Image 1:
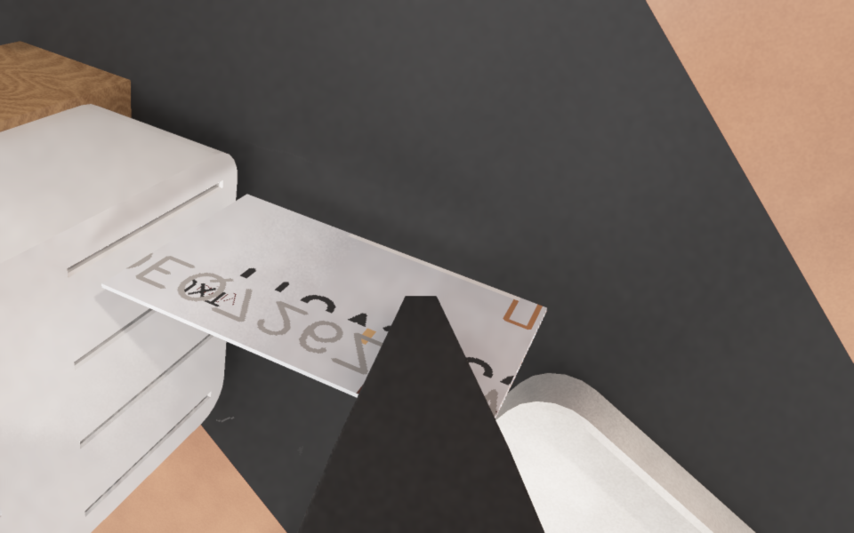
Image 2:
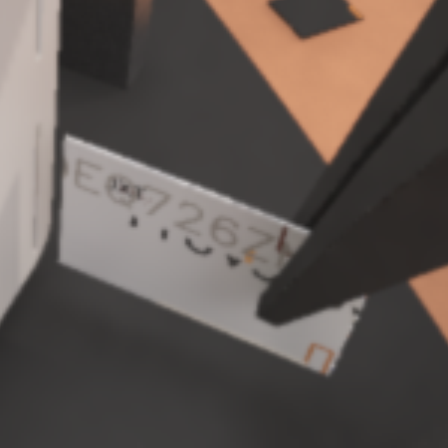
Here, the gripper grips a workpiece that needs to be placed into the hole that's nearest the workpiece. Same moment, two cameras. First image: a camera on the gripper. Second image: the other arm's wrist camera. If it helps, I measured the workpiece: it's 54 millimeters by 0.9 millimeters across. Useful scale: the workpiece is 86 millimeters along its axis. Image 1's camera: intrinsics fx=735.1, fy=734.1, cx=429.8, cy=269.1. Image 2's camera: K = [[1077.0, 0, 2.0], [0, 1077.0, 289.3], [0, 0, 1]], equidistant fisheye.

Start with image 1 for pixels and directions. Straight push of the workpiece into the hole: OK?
Yes. It's lined up and straight, so slide it straight in.
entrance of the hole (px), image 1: [155, 223]
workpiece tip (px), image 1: [182, 234]
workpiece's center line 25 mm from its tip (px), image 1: [273, 270]
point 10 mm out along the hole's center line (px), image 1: [189, 237]
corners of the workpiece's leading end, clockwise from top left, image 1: [105, 280], [243, 195], [243, 198], [105, 283]
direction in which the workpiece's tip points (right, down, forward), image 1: [-0.91, -0.35, 0.21]
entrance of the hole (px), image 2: [36, 193]
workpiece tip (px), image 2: [62, 203]
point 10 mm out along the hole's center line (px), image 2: [68, 206]
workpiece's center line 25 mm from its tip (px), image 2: [144, 236]
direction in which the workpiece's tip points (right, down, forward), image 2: [-0.88, -0.38, 0.27]
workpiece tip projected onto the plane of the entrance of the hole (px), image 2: [36, 192]
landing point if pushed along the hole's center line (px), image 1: [154, 223]
